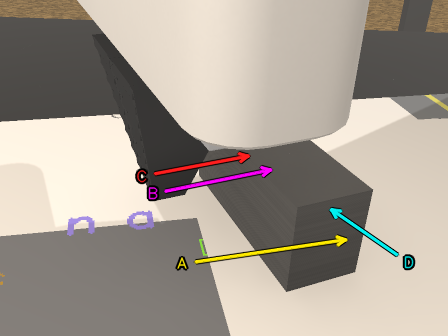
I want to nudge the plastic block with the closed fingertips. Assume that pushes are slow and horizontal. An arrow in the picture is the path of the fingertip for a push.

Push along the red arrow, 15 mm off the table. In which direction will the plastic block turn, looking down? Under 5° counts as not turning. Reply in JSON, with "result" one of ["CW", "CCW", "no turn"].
{"result": "CW"}
